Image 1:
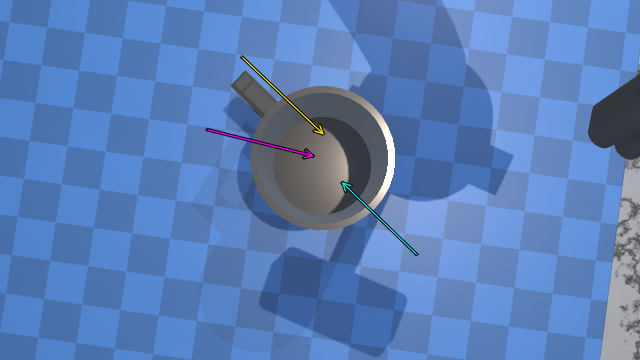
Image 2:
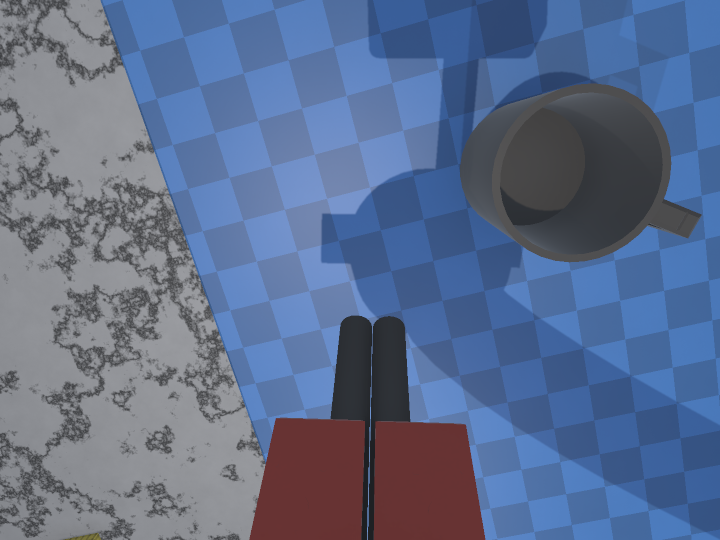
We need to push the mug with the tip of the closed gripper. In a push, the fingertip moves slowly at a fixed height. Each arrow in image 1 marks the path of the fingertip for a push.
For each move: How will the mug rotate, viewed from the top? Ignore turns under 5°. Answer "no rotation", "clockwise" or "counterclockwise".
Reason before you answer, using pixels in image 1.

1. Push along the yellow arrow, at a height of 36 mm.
Center of mass: (315, 156)
Path: (242, 57) to (322, 133)
Looking along the push, its line passes 13 mm left of the center of mass.
Pushing on the left turns it clockwise.
Answer: clockwise
